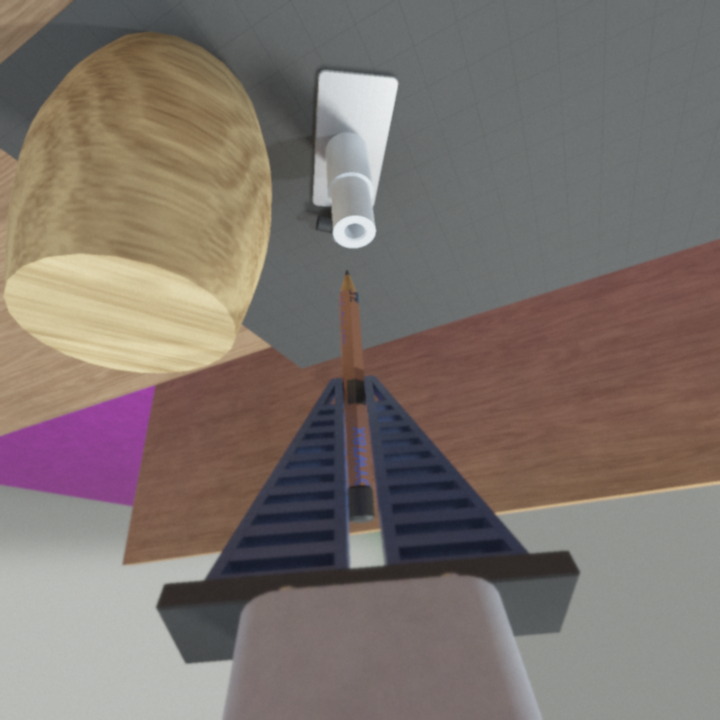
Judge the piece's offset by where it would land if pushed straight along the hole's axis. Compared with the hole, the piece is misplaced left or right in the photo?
Left
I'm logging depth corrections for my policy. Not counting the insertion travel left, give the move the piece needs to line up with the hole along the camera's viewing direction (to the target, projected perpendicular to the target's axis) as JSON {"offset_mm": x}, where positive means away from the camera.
{"offset_mm": 3.3}
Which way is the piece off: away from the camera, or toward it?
toward
